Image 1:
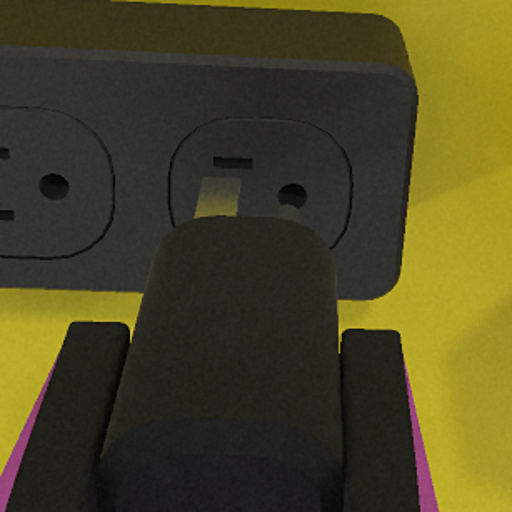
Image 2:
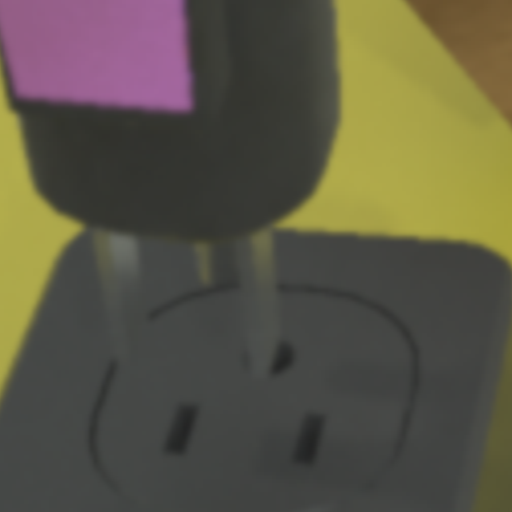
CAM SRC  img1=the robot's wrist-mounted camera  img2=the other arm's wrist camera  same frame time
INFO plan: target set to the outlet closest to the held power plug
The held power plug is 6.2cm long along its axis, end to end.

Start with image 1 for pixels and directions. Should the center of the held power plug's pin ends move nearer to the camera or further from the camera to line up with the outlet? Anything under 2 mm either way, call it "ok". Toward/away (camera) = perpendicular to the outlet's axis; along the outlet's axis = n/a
Further
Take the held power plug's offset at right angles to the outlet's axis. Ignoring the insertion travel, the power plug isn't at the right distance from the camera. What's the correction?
Move it farther from the camera.
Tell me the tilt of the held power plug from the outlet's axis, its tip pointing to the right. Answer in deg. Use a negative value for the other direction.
0
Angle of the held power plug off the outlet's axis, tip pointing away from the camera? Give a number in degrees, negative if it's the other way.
-2
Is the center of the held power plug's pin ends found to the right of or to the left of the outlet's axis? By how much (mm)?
Left, 1.2 mm
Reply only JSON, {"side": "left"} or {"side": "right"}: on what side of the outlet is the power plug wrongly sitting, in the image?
{"side": "left"}
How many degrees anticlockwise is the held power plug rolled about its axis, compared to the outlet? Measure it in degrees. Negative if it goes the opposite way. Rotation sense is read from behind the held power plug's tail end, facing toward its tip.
1
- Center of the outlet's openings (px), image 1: [260, 195]
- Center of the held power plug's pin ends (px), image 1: [252, 213]
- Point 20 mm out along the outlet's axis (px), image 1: [254, 256]
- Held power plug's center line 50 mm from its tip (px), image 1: [228, 437]
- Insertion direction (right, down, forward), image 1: [-0.03, -0.38, 0.93]
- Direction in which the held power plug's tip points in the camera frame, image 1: [-0.02, -0.41, 0.91]
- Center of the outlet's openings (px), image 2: [256, 397]
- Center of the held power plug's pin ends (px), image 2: [211, 315]
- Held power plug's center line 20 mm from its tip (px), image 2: [188, 141]
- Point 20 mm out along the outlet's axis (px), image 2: [230, 236]
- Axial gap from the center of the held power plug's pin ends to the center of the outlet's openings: 11.2 mm
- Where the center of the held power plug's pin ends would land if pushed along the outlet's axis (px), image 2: [226, 402]
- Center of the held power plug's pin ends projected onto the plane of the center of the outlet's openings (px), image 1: [255, 181]
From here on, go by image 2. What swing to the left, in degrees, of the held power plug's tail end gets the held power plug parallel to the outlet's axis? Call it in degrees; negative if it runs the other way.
2
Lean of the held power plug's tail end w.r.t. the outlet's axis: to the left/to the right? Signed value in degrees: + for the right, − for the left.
2
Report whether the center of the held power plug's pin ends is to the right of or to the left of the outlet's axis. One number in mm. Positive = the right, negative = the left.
-2.9
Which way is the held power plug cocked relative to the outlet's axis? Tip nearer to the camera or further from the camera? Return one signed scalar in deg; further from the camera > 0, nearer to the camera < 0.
1
